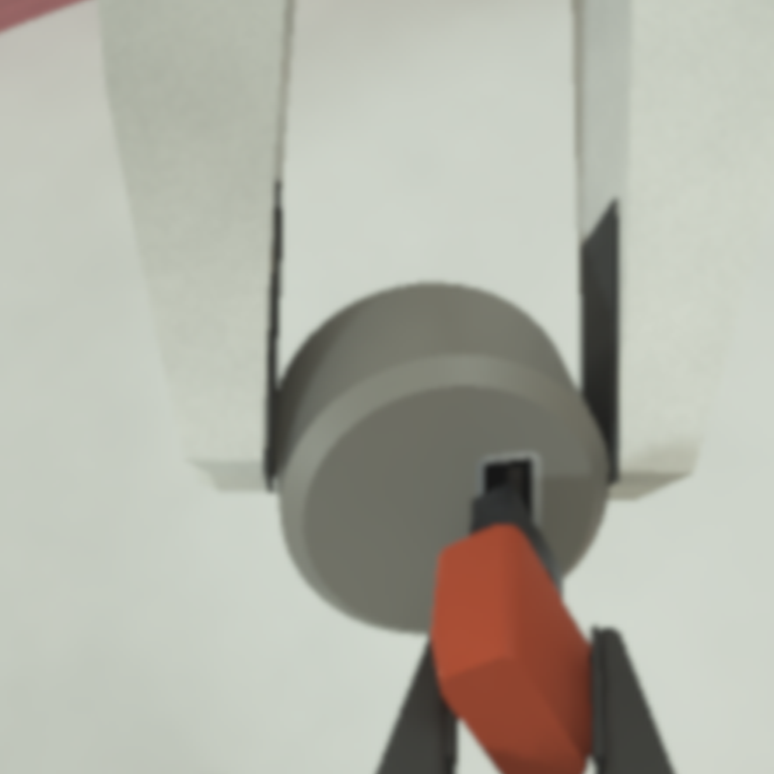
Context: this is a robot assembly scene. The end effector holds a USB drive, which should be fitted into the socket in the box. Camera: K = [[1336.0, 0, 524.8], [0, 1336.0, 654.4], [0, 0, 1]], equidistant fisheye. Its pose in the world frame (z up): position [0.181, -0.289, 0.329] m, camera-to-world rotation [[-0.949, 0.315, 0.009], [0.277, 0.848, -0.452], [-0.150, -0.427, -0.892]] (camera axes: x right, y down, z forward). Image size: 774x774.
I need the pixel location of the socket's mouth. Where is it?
(508, 512)
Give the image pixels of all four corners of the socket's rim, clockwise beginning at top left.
(482, 462), (534, 456), (533, 559), (484, 565)
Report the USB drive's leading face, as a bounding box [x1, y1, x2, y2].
[470, 481, 563, 585]
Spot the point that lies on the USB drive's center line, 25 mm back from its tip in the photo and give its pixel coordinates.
(516, 694)
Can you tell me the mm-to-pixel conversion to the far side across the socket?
8.0
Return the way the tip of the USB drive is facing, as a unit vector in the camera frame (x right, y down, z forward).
[0.00, -0.62, 0.78]
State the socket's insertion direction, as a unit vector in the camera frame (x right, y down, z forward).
[-0.20, -0.63, 0.75]
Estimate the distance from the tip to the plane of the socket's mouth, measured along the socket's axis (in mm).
1.2 mm
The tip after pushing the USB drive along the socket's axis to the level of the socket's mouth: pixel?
(515, 528)
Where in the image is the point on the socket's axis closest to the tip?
(511, 518)
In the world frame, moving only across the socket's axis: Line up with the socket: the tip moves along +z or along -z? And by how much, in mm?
+z, 2.0 mm
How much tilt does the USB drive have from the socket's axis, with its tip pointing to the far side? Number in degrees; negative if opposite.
5
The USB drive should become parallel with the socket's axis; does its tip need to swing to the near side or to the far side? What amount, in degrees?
near side, 5°
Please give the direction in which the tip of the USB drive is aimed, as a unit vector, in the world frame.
[-0.19, -0.88, -0.43]
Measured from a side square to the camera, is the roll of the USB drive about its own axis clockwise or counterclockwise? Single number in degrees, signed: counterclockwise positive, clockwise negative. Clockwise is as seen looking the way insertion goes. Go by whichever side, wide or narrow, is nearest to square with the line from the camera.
27
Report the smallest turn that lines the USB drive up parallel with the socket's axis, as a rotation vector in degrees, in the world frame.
[-5, -4, 10]
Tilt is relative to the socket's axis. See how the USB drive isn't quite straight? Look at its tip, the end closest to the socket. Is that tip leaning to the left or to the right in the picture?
Right
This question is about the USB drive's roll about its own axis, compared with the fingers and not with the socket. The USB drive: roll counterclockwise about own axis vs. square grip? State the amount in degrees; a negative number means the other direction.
27
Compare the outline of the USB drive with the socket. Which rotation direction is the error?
Counterclockwise
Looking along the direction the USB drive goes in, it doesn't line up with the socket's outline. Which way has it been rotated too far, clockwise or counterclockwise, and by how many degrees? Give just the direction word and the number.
counterclockwise 27
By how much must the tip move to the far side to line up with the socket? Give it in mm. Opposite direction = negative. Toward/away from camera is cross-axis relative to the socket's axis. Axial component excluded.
-2.2
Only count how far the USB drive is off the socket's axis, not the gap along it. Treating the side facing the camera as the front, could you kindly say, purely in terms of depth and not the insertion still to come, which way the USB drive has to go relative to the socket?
Toward the front
